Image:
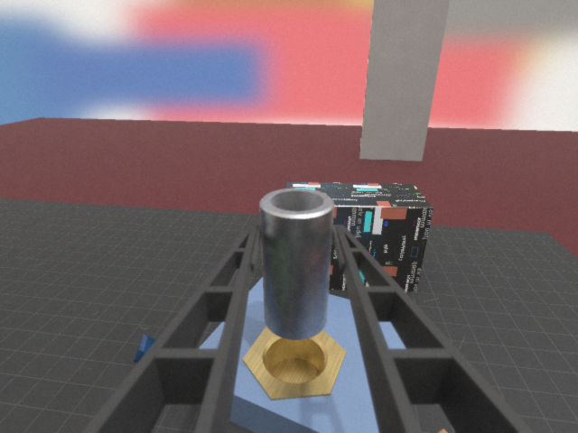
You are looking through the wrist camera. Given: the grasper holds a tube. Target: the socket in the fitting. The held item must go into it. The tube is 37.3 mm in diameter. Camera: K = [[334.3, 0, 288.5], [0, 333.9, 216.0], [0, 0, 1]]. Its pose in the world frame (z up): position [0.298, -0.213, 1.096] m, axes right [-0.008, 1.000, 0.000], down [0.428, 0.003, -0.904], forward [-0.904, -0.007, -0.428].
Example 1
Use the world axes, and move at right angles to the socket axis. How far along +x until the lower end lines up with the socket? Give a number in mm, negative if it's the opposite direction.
0
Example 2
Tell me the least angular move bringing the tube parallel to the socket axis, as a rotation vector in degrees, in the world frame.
[0, 0, 0]
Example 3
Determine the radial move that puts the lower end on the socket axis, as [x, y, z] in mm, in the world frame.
[0.0, 0.0, 0.0]
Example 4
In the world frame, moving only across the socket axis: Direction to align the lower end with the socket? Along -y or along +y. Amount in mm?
0 mm
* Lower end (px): [295, 316]
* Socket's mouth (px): [295, 355]
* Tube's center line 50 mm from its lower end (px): [296, 243]
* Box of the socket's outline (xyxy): [265, 333, 324, 380]
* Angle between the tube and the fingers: 90.0 degrees
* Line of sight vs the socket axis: 42.1 degrees
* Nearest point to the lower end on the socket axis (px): [295, 316]
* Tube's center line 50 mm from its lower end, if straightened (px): [296, 243]
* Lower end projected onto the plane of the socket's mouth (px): [295, 355]
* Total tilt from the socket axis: 0.0 degrees
